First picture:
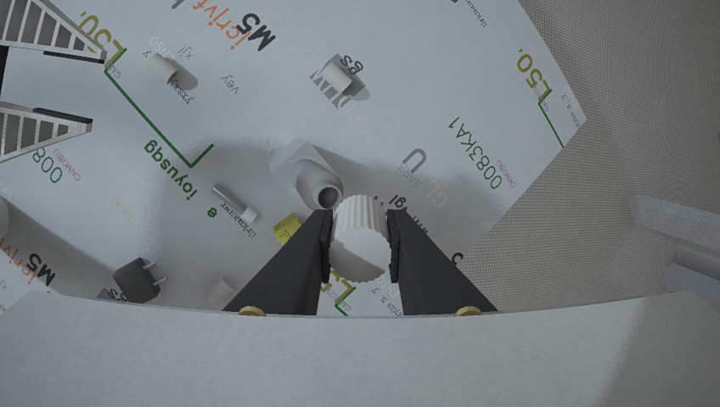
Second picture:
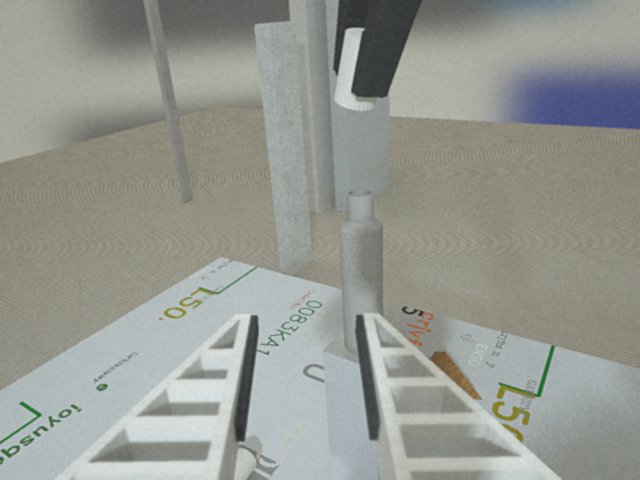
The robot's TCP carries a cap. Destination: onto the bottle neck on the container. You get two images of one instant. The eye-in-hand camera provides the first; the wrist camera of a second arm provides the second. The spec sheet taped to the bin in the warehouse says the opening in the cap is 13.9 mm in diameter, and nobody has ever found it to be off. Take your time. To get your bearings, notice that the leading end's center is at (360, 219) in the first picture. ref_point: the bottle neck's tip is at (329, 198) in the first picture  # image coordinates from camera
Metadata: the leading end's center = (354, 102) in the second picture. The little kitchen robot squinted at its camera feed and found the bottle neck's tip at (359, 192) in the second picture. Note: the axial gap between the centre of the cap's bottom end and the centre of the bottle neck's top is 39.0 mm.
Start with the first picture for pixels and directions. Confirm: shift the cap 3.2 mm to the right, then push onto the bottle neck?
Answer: No. That move goes the wrong way. Tilt the cap's rear end 15° to the right and 8° toward the top of the picture, pivoting on its leading end. Move the cap 3.2 mm to the left. Then push it straight on.
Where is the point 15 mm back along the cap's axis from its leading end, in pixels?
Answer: (360, 237)
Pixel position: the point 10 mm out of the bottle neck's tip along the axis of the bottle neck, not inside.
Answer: (333, 202)
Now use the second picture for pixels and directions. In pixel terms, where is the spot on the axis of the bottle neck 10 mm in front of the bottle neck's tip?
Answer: (359, 171)
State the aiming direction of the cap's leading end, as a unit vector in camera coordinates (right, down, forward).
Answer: [-0.15, 0.79, 0.60]
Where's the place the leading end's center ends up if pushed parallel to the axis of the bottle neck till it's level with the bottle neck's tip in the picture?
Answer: (357, 190)
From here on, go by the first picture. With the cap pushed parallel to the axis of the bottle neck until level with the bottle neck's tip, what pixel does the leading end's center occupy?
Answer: (336, 197)
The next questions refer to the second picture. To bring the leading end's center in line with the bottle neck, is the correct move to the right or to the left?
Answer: right
